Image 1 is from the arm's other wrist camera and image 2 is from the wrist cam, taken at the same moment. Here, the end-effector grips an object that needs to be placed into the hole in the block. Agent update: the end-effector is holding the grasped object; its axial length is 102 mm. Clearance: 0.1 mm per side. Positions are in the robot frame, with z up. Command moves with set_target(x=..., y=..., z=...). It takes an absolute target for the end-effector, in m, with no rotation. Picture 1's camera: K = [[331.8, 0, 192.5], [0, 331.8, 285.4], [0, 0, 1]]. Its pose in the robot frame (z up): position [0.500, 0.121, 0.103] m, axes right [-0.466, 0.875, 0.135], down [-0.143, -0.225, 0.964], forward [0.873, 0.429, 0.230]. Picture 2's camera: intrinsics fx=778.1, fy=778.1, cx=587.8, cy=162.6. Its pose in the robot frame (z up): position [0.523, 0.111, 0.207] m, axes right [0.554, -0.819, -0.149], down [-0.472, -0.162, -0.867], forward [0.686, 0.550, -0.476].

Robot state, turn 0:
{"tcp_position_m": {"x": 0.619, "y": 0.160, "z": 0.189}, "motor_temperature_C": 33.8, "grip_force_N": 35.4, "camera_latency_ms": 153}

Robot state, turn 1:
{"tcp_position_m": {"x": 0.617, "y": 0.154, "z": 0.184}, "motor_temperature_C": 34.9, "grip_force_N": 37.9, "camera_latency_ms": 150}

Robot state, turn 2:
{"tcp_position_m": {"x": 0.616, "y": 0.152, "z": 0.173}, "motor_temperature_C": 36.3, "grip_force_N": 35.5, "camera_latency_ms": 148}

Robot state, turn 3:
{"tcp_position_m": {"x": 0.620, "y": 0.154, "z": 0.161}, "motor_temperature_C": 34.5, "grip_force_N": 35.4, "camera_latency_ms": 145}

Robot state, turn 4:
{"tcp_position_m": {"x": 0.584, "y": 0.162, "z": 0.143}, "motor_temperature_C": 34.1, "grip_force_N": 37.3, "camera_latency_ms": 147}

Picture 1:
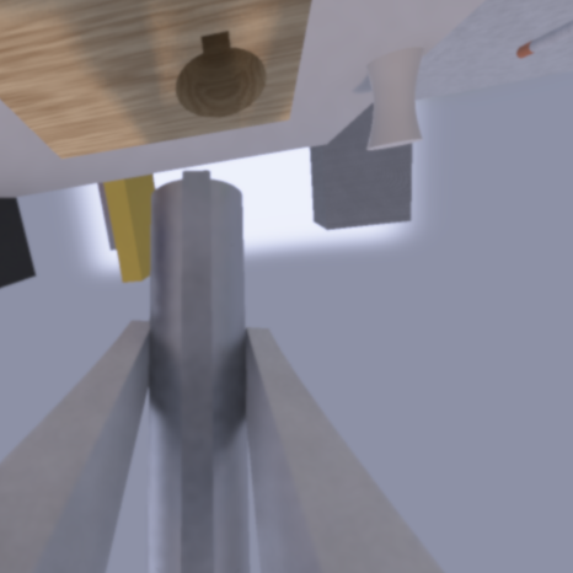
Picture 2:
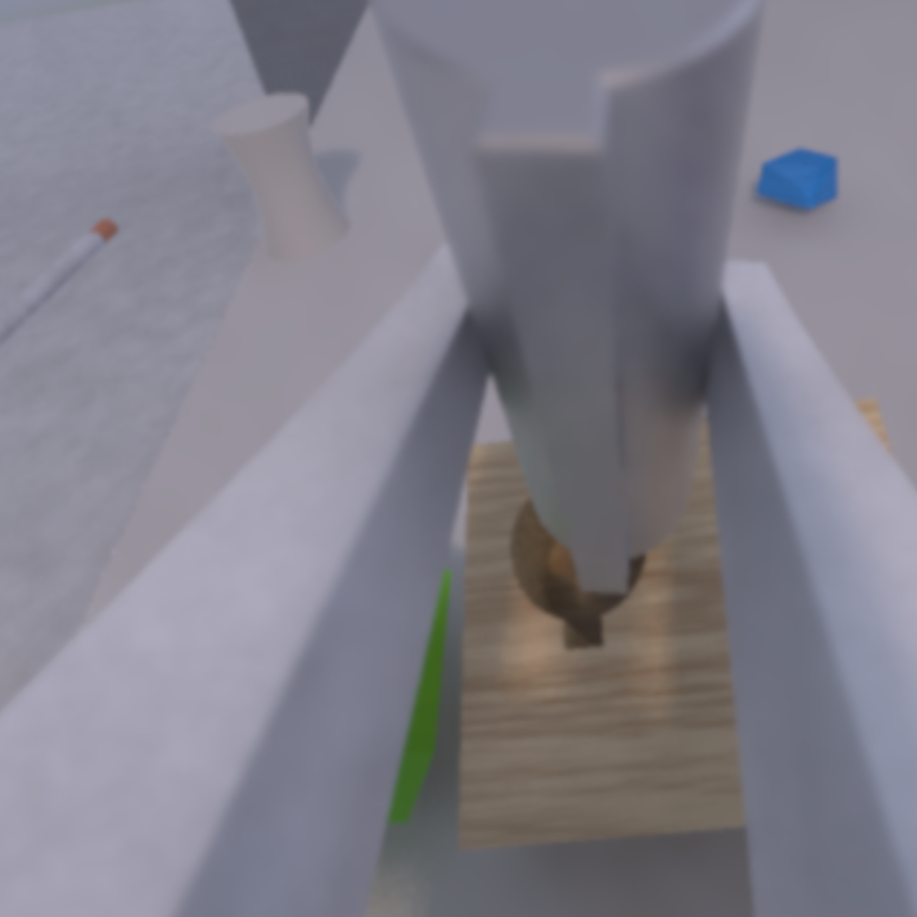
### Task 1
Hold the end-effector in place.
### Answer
set_target(x=0.584, y=0.162, z=0.143)

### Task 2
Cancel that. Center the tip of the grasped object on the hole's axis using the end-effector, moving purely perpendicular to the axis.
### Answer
set_target(x=0.576, y=0.169, z=0.142)

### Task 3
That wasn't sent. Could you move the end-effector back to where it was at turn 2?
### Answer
set_target(x=0.616, y=0.152, z=0.173)
